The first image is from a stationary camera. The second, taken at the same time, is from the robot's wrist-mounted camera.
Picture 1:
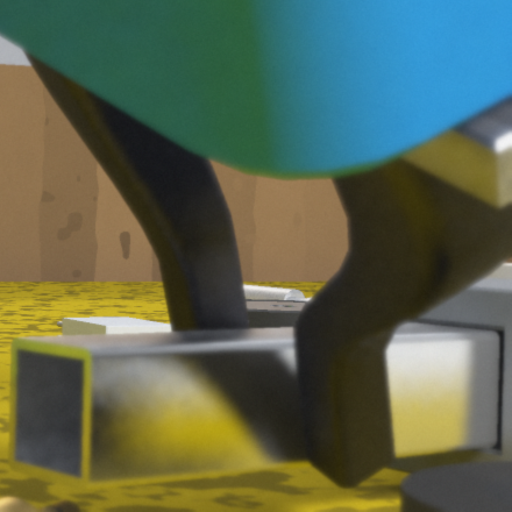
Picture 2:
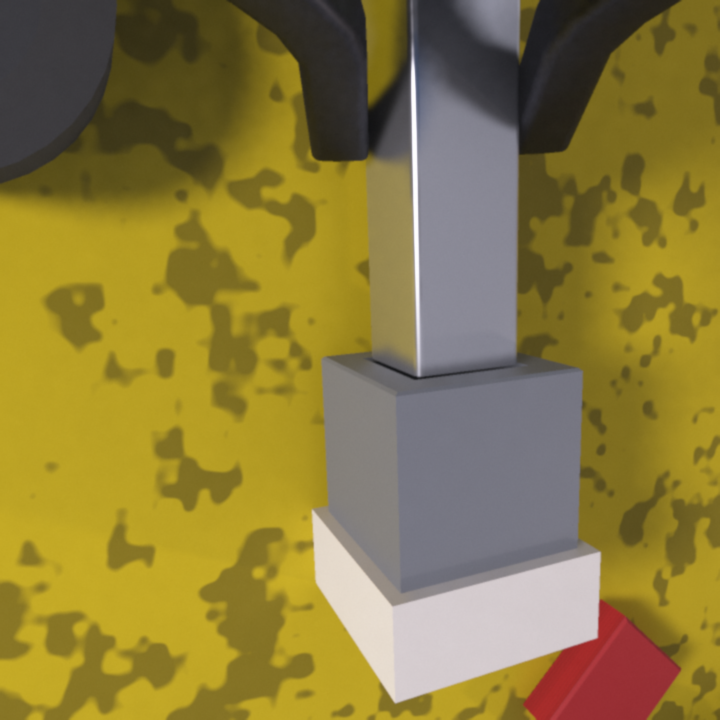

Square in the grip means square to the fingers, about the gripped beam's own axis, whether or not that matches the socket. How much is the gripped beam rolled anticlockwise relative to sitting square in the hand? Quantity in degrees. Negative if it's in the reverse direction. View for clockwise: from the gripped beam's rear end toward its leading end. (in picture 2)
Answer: 22

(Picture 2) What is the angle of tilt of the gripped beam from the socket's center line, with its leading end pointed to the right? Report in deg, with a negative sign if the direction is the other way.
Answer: 0

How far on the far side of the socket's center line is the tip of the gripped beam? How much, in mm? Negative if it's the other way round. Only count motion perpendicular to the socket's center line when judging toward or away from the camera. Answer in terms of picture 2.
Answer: -0.1
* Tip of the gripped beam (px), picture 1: x=451, y=383
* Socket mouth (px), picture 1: x=451, y=383
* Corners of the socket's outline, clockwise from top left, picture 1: x=408, y=321, x=501, y=330, x=498, y=450, x=405, y=433
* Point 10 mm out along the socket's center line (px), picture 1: x=399, y=387
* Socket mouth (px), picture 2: x=441, y=361
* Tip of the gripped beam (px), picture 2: x=441, y=360
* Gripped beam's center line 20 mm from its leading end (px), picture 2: x=439, y=210
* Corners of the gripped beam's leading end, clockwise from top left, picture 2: x=369, y=357, x=461, y=347, x=520, y=364, x=417, y=377
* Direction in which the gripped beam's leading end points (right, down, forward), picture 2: [0.04, 0.98, 0.19]
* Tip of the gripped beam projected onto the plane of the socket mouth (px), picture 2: x=441, y=361
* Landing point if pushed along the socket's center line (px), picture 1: x=452, y=383
